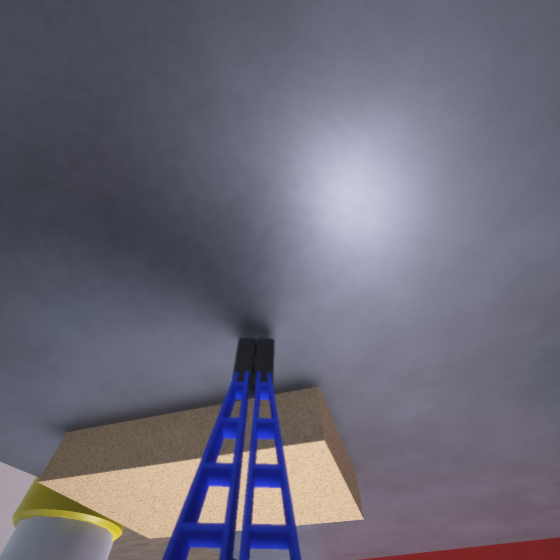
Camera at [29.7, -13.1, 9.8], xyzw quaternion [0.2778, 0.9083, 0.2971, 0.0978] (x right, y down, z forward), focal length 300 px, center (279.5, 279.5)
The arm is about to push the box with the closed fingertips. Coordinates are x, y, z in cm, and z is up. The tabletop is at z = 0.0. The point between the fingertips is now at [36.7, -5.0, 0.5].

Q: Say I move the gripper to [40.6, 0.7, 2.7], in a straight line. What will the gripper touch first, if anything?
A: The box

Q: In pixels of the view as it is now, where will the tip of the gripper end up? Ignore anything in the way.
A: [258, 463]

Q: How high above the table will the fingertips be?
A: 2.7 cm

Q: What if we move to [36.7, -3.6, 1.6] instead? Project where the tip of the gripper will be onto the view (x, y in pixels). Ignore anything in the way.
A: [273, 380]

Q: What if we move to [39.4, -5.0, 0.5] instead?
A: [212, 365]

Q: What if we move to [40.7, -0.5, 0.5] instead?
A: [248, 413]
